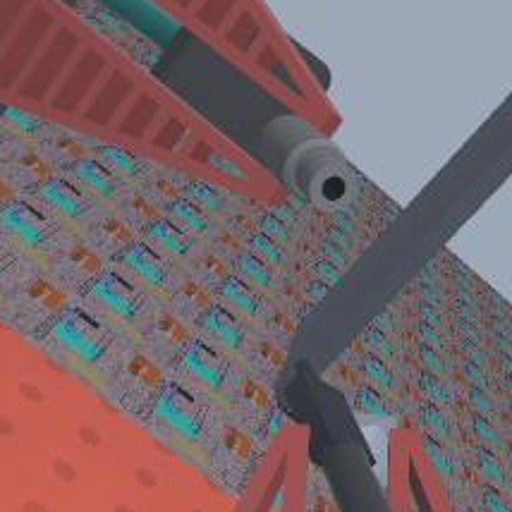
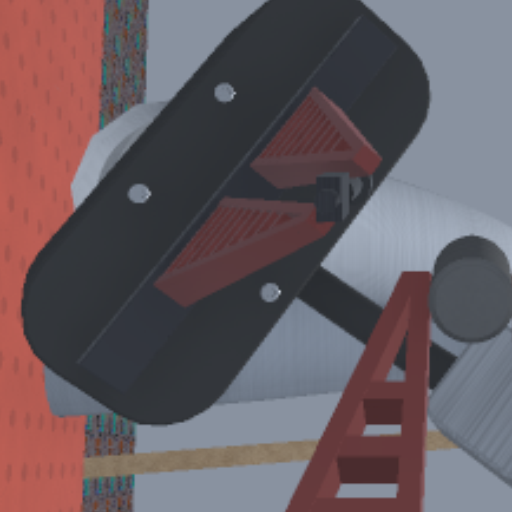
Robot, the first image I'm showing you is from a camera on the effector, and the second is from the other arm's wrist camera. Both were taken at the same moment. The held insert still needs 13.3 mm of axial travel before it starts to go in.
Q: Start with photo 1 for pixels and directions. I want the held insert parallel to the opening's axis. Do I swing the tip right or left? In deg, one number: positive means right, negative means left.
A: -6
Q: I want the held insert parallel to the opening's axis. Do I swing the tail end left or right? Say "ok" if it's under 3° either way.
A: right
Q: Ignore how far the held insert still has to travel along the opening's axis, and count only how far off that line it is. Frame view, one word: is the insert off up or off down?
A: down
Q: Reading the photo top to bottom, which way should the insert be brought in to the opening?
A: Toward the top
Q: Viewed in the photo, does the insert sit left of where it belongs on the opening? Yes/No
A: Yes
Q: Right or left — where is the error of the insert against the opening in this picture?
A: Left
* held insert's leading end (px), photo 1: (303, 368)
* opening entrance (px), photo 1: (333, 188)
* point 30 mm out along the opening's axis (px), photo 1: (413, 264)
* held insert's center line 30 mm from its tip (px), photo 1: (356, 488)
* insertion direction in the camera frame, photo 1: [-0.38, -0.44, 0.81]
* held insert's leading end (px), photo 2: (325, 202)
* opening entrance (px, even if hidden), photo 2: (471, 261)
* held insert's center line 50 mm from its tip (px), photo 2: (347, 185)
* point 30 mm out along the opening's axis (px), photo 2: (471, 225)
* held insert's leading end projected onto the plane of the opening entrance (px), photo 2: (311, 215)
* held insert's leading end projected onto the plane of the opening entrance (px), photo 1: (277, 329)
